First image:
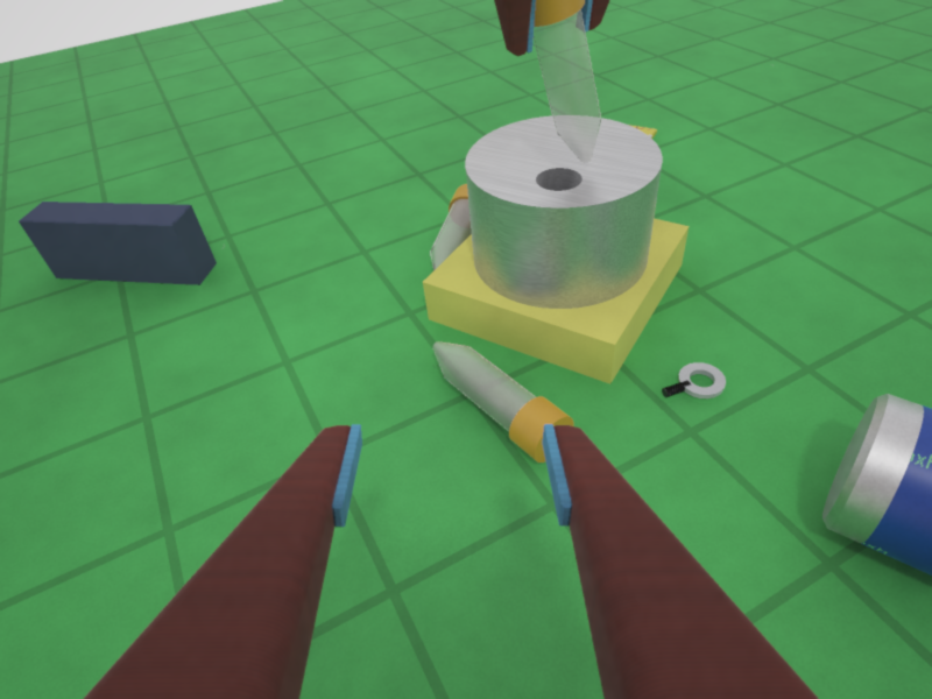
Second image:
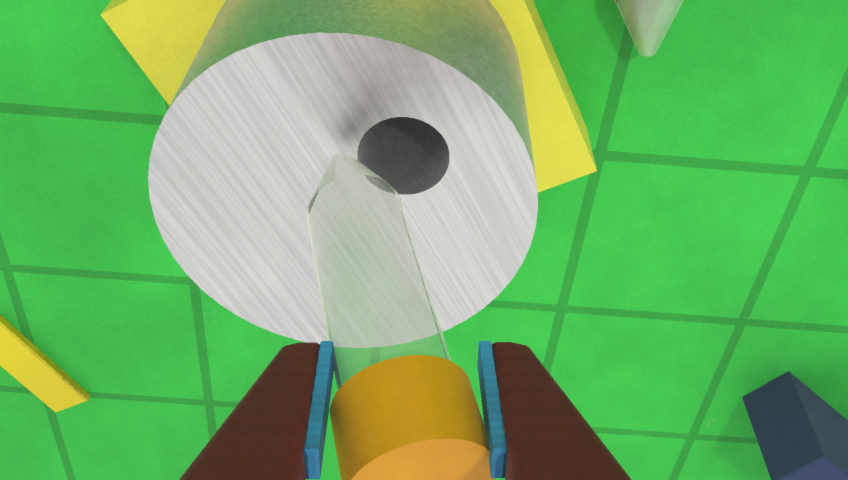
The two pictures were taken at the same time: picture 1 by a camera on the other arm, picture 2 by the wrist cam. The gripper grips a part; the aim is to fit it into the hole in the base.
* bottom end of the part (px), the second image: (341, 161)
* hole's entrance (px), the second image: (403, 157)
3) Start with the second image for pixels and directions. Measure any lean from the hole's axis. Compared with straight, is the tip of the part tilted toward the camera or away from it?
The tip is tilted 2° toward the camera.
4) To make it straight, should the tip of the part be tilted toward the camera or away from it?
The tip should be tilted 2° away from the camera.
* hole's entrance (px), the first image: (558, 179)
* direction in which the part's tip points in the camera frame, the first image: [0.32, 0.64, 0.70]
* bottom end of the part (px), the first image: (586, 159)
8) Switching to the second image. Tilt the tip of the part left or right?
Right
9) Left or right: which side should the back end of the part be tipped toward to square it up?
Left
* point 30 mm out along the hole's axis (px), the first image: (560, 96)
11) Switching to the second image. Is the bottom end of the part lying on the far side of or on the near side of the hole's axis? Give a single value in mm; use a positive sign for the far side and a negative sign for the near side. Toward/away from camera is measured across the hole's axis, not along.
-0.5
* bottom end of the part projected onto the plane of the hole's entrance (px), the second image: (344, 146)
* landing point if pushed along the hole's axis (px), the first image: (585, 171)
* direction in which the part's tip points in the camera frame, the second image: [-0.22, -0.66, 0.71]
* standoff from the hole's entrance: 4.8 mm
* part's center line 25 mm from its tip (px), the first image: (572, 95)
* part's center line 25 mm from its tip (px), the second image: (365, 257)
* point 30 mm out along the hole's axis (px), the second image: (394, 264)
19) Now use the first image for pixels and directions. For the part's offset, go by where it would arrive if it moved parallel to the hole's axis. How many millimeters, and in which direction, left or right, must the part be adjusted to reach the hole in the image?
9.5 mm, left
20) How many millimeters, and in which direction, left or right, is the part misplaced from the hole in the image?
9.5 mm, right
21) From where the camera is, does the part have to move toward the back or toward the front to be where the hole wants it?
front
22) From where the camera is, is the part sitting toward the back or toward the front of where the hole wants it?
back
